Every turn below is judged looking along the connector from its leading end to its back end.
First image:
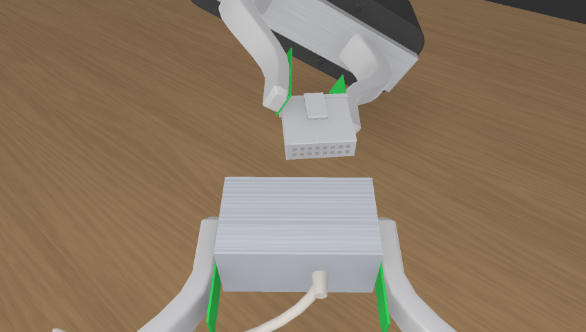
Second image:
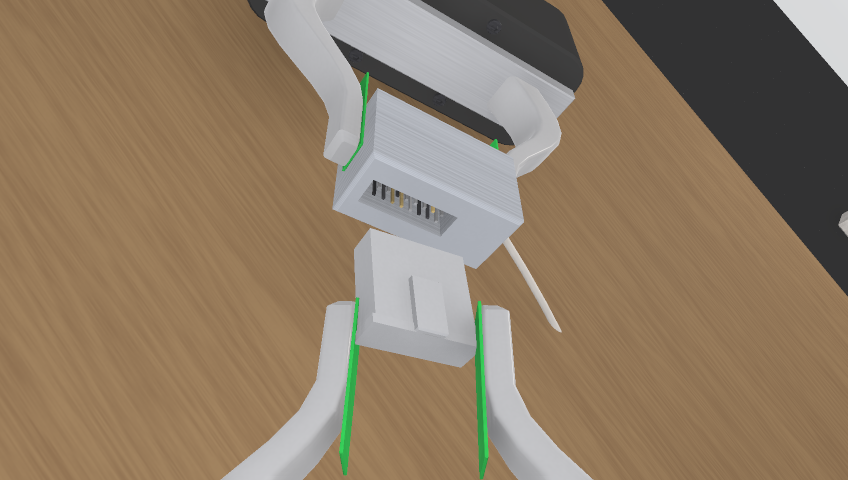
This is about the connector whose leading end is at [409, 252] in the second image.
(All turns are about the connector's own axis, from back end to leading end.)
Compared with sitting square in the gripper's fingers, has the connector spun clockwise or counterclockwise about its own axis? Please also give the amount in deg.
counterclockwise, 30°

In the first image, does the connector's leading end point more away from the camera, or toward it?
toward

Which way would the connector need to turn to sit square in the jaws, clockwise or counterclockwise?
clockwise
